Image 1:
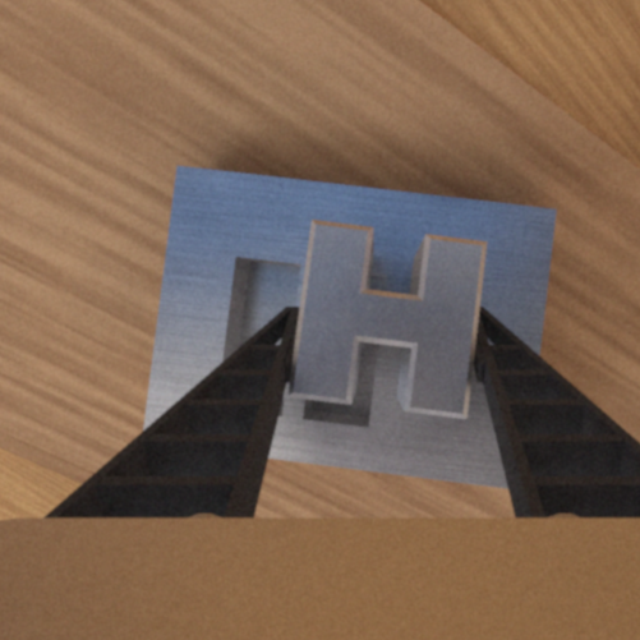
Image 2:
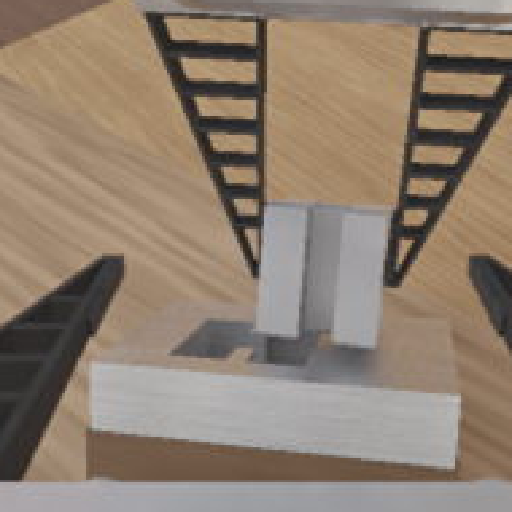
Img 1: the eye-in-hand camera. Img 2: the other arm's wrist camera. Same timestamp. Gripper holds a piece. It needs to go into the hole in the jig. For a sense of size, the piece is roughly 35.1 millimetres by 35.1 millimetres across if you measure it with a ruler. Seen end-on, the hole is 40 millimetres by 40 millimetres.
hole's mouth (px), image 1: (301, 341)
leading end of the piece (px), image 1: (384, 324)
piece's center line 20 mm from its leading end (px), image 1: (386, 321)
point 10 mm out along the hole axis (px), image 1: (295, 343)
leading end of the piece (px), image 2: (322, 328)
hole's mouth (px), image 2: (251, 340)
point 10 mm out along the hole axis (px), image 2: (252, 309)
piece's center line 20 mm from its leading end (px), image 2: (327, 266)
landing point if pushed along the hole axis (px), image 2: (322, 339)
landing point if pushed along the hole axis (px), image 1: (385, 324)

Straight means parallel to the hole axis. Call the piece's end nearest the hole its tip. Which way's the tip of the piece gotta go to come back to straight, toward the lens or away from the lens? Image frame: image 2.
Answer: Away

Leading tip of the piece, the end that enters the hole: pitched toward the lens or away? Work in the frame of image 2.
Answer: Toward the lens

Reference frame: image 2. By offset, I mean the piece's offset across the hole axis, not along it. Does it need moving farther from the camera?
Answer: No.

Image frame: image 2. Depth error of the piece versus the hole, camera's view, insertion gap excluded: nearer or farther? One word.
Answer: farther

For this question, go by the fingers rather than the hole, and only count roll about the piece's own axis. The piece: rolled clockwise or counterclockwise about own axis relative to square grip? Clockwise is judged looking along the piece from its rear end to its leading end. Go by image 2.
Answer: clockwise

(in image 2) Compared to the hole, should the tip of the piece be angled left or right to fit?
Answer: Right.

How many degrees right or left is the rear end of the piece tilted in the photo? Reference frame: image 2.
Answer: 3° right.
